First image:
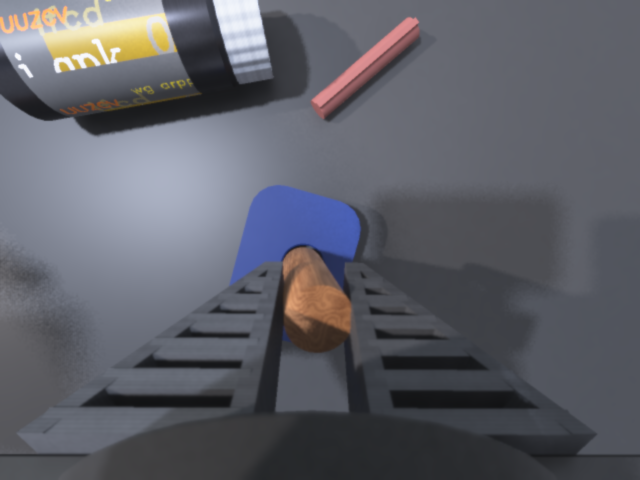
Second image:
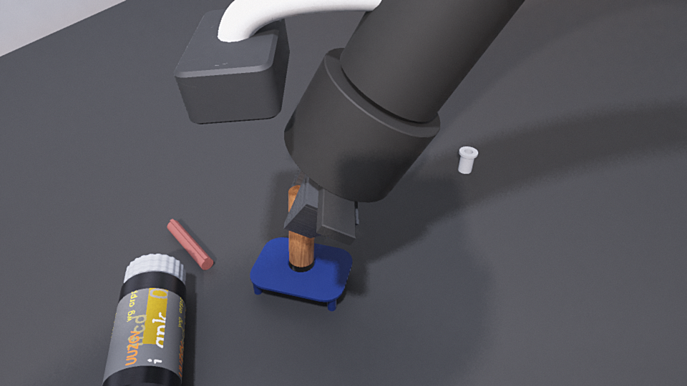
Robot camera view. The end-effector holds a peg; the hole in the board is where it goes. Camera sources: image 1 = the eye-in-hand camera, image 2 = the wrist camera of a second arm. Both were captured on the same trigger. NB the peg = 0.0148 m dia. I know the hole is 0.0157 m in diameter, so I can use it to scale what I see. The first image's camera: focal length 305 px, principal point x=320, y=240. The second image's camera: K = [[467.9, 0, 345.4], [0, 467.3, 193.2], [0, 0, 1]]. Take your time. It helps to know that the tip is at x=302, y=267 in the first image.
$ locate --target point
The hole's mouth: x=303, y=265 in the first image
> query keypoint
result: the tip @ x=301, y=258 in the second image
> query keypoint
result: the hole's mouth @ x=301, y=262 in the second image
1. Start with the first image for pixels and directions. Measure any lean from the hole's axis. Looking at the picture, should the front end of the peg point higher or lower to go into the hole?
lower
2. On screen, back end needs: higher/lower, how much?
Higher, 3°
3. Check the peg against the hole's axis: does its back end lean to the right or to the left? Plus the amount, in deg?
Right, 4°
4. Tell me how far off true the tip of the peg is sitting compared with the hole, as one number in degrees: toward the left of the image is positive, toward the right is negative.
4°
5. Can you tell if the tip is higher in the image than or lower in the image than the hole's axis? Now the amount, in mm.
0 mm
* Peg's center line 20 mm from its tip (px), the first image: x=307, y=282
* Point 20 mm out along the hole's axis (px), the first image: x=303, y=277
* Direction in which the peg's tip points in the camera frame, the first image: [-0.13, -0.14, 0.98]
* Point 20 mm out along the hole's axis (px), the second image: x=300, y=238
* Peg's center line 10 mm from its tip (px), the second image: x=301, y=245
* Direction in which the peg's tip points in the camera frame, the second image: [-0.06, 0.82, 0.56]
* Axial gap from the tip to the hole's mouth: 3 mm
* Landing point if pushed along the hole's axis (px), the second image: x=301, y=262
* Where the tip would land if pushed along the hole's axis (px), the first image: x=302, y=265
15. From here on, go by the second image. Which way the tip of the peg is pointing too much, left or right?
It points too much to the left.
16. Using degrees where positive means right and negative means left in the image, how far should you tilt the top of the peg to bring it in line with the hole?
-3°
